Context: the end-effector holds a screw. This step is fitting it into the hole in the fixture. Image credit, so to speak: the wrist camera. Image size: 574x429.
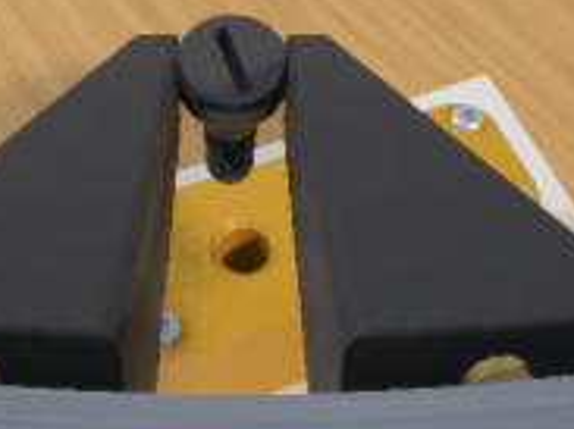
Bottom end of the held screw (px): (229, 163)
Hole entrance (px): (245, 246)
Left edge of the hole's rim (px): (218, 245)
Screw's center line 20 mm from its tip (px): (231, 107)
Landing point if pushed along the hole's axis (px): (229, 224)
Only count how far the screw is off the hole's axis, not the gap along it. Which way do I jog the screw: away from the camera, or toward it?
toward
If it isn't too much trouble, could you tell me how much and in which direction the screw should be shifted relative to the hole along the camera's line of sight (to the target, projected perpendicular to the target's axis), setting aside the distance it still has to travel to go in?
4.5 mm toward the camera
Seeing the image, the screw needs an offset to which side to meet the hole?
The right
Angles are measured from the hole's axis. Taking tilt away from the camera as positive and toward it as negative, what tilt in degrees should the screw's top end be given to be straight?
+9.8°
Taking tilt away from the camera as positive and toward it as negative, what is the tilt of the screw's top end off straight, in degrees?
-9.8°
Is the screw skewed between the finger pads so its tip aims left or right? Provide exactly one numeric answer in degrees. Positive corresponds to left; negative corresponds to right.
0.7
